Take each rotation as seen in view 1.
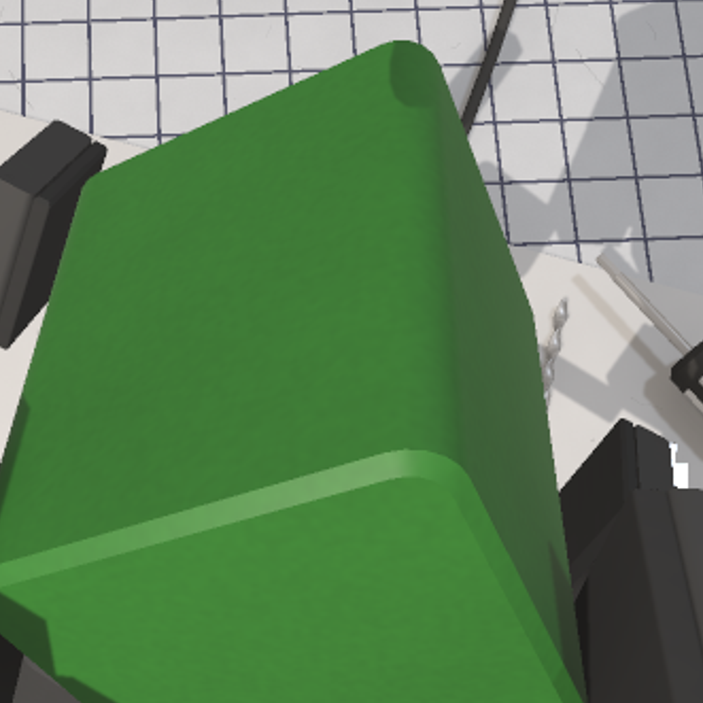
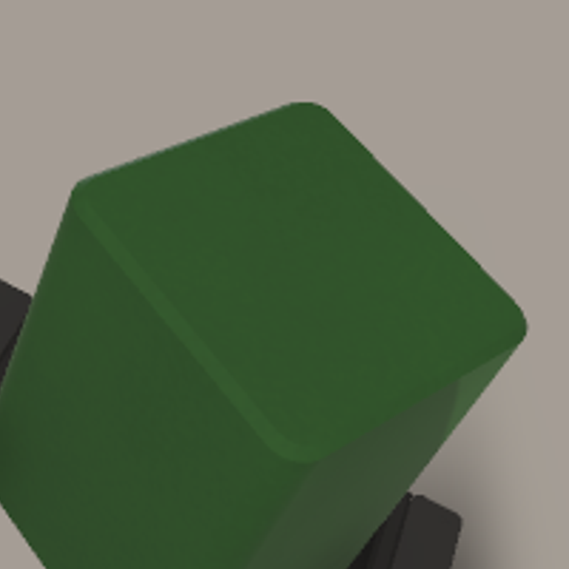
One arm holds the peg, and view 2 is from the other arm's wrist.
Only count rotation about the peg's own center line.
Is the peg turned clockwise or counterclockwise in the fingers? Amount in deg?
counterclockwise, 30°
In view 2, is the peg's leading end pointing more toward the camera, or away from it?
toward
